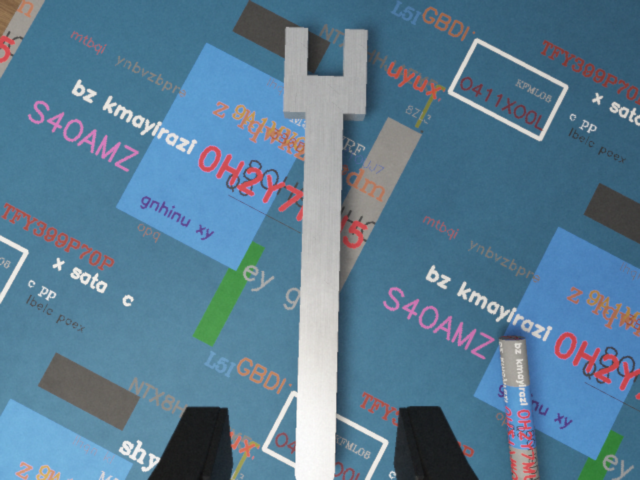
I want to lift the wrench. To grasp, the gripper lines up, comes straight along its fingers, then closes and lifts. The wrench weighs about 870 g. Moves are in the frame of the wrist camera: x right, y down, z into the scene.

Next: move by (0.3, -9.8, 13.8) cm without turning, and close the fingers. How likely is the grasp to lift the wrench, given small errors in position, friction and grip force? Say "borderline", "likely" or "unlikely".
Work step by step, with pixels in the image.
Open fingertips: (282, 173) and (360, 174)
Their height above the table: 2.5 cm
Way in: clear.
Between the pads: nothing. They close 0.7 cm short of it.
Answer: unlikely

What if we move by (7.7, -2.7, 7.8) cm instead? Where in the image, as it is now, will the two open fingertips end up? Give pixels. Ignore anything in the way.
(428, 302) and (529, 303)

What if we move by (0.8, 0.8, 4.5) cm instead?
(275, 403) and (396, 403)
